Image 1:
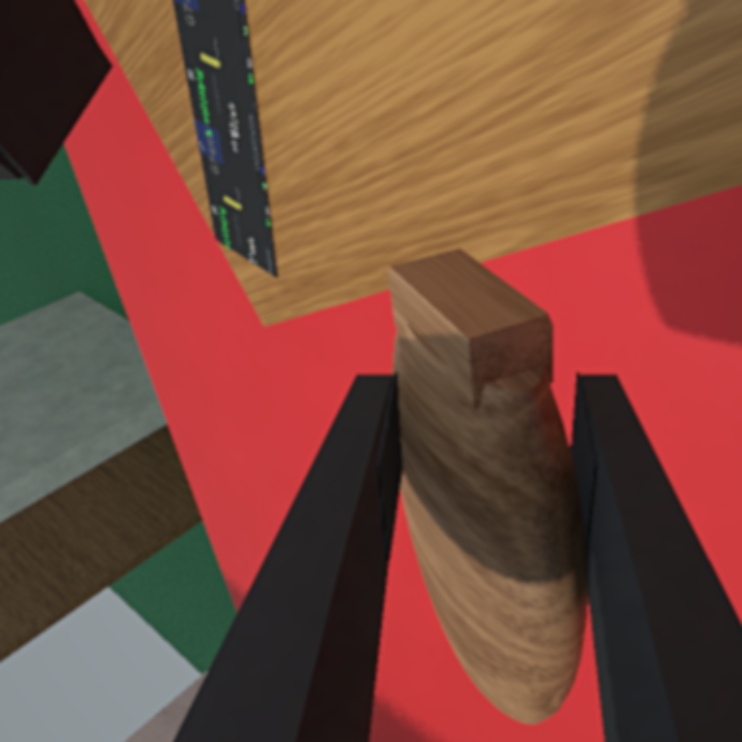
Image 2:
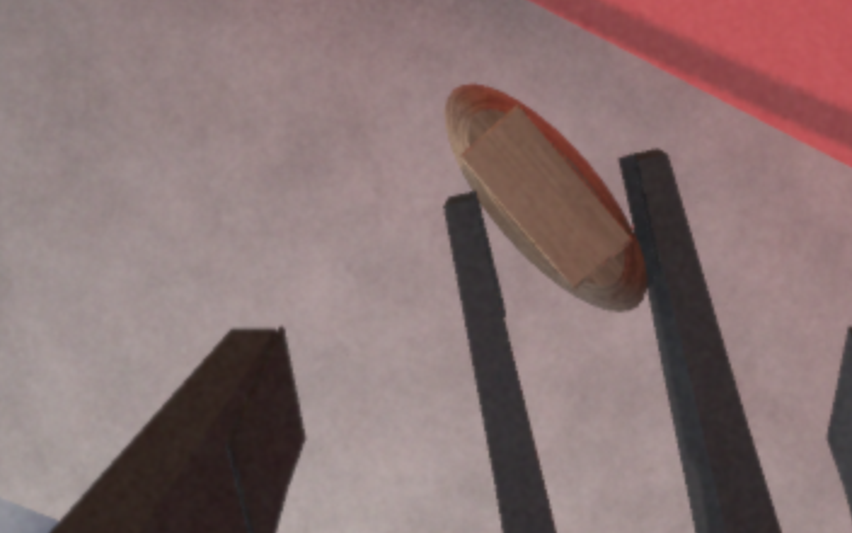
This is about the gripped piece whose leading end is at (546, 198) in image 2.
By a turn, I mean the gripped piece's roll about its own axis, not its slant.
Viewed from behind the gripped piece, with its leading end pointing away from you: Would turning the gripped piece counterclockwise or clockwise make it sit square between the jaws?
counterclockwise

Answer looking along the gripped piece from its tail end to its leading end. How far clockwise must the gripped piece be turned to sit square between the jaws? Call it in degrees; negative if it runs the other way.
-28

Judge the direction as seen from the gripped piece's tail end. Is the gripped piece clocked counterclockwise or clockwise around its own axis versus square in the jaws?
clockwise

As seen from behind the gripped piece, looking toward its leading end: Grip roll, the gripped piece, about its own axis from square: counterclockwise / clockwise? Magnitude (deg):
28° clockwise
